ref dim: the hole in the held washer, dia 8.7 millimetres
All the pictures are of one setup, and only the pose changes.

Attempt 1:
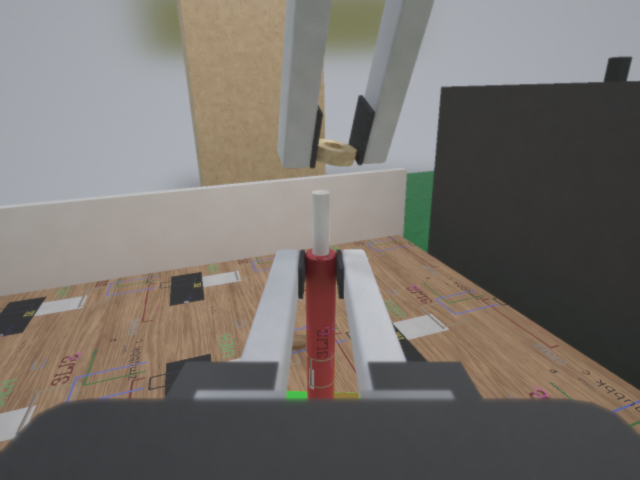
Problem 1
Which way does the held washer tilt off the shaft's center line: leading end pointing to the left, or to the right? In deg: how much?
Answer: 11.4° left

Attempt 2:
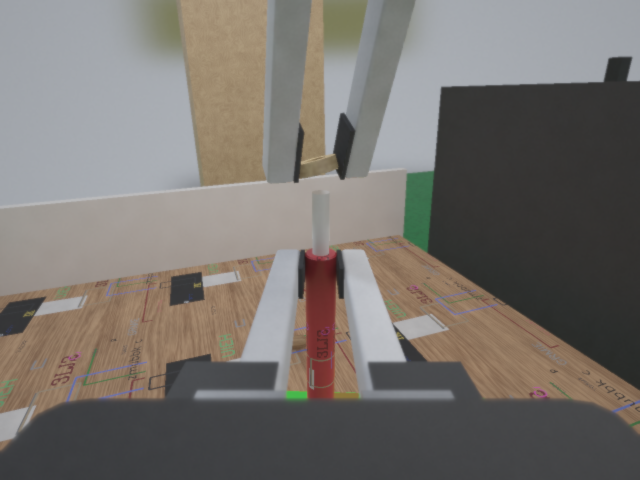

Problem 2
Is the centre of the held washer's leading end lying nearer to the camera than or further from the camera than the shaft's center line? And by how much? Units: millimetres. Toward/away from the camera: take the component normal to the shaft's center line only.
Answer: 3.4 mm further

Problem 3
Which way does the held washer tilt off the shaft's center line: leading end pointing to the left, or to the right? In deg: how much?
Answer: 14.7° right

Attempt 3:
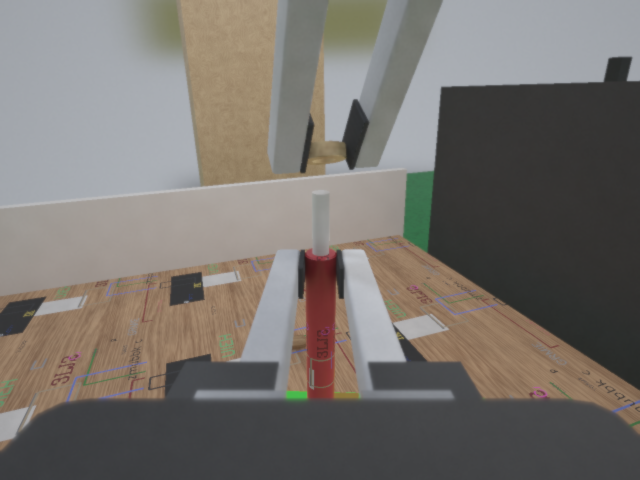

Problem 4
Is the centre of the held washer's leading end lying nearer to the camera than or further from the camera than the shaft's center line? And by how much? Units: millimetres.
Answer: 3.3 mm nearer

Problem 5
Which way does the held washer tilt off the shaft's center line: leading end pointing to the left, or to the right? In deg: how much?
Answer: 4.9° right

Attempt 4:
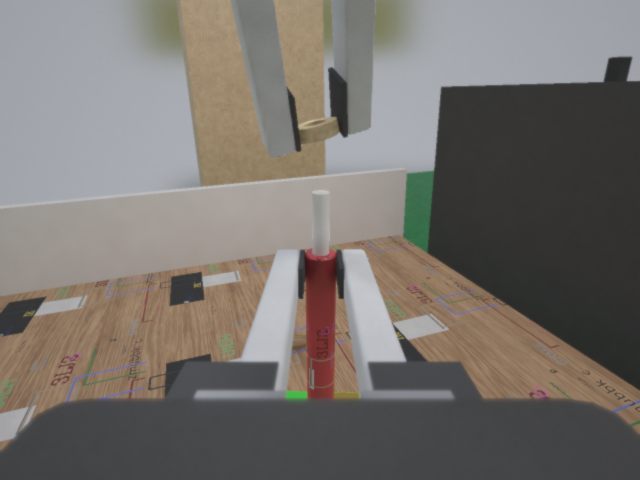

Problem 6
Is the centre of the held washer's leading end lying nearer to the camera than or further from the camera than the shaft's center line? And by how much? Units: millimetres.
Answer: 3.3 mm further

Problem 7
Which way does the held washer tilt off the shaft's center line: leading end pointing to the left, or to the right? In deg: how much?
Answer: 13.0° right

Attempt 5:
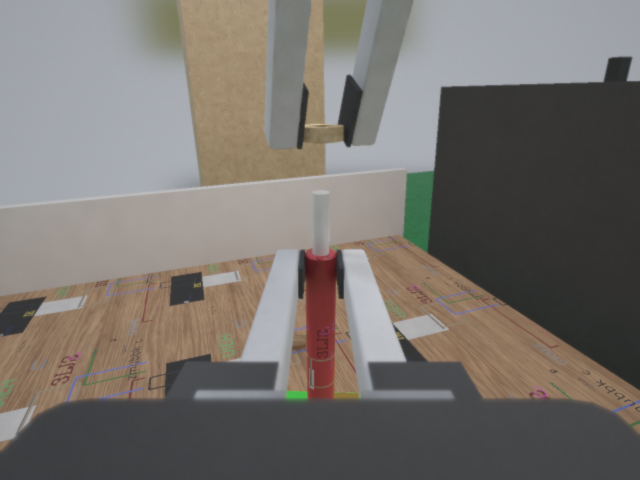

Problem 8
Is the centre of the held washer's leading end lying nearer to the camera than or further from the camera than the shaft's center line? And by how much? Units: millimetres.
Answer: 0.0 mm

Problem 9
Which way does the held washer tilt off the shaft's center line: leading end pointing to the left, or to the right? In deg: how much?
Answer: 0.0°

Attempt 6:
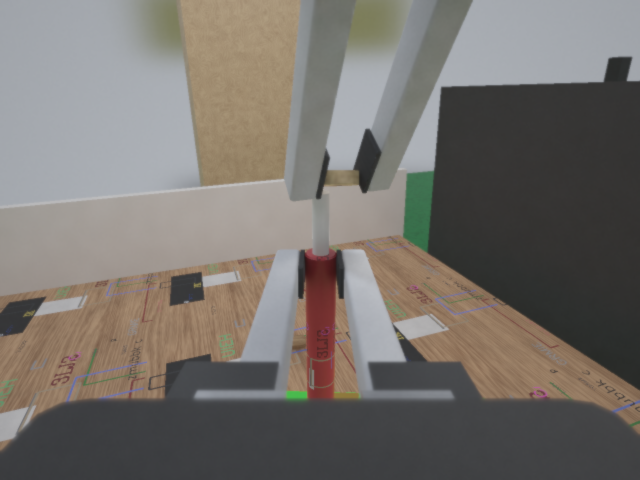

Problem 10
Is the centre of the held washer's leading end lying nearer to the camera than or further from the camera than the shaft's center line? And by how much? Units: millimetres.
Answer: 0.5 mm further

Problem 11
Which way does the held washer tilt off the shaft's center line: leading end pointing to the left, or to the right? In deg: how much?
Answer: 1.2° right

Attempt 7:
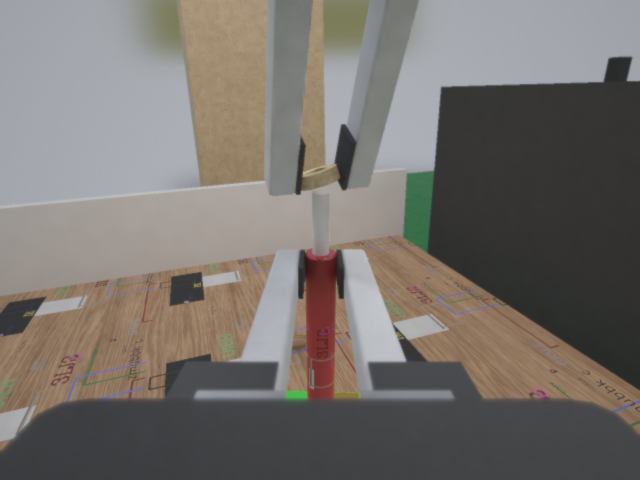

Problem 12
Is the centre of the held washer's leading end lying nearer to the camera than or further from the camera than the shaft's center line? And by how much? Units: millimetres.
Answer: 1.6 mm further

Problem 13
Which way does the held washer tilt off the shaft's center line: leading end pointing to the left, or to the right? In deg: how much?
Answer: 16.9° right

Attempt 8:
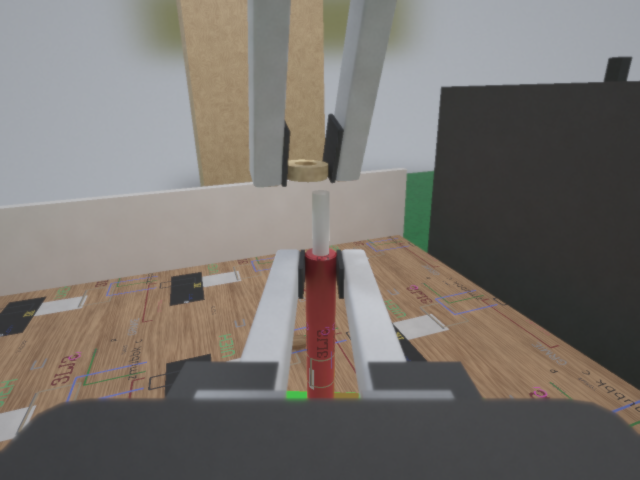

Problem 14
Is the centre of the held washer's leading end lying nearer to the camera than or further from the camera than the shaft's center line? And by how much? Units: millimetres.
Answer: 2.7 mm nearer

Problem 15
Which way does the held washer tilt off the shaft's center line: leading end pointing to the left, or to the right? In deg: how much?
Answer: 2.0° left
